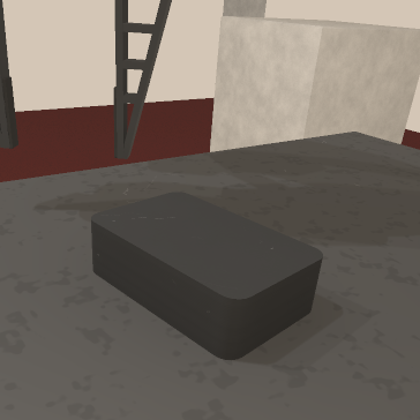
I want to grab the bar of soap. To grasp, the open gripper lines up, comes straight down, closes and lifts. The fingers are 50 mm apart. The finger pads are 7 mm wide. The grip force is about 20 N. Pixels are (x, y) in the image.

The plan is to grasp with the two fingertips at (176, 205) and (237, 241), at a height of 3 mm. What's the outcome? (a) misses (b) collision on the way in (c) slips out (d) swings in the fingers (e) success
a
